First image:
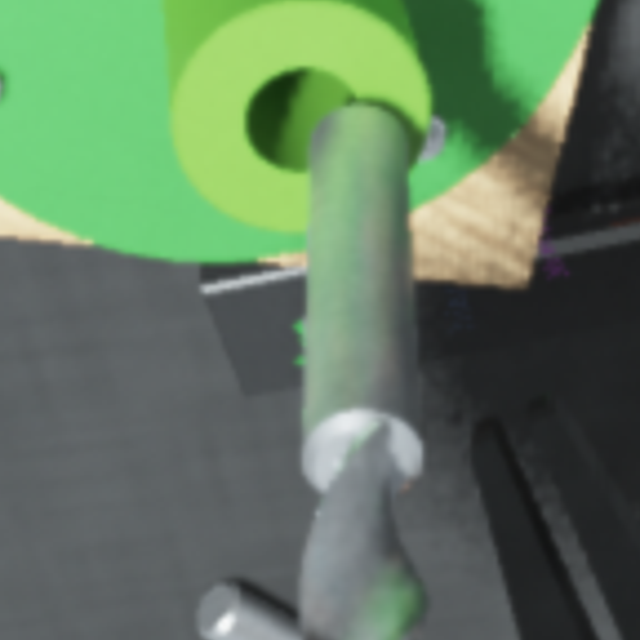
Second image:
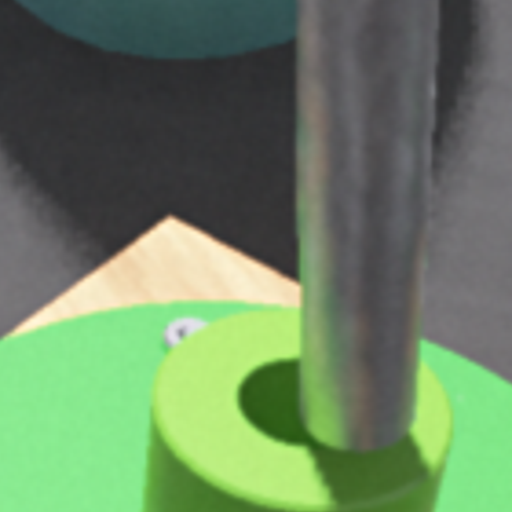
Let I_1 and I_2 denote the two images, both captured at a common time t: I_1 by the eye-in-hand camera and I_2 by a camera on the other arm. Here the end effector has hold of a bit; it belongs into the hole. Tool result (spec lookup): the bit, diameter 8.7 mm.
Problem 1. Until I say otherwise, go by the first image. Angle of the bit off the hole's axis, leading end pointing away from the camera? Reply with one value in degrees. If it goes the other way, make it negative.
-4
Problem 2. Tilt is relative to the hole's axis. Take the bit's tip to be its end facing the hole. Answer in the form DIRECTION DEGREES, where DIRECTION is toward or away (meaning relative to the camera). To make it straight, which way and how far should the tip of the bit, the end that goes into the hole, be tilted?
away 4
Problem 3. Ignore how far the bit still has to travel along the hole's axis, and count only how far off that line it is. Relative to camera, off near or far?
Far
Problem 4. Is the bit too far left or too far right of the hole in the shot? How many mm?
Right, 4 mm
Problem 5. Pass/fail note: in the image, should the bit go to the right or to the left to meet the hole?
To the left
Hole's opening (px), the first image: (302, 120)
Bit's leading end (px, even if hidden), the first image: (358, 141)
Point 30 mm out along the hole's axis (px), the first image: (336, 301)
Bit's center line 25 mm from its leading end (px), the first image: (360, 316)
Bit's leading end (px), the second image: (358, 418)
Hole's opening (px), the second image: (304, 402)
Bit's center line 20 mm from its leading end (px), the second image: (363, 198)
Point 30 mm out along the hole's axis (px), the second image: (362, 51)
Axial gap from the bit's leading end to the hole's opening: 2 mm
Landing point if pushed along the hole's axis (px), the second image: (355, 436)
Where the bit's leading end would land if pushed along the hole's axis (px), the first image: (356, 132)
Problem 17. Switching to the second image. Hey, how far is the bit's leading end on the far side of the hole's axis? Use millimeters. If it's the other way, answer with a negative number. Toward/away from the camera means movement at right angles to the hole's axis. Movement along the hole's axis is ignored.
-3
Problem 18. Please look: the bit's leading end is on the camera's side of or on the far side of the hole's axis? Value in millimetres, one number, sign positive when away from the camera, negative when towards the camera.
-3
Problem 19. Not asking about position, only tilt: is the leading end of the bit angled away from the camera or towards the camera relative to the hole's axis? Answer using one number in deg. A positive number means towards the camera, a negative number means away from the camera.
-3
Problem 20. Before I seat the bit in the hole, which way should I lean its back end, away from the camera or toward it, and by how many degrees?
Away from the camera, by 3 degrees.
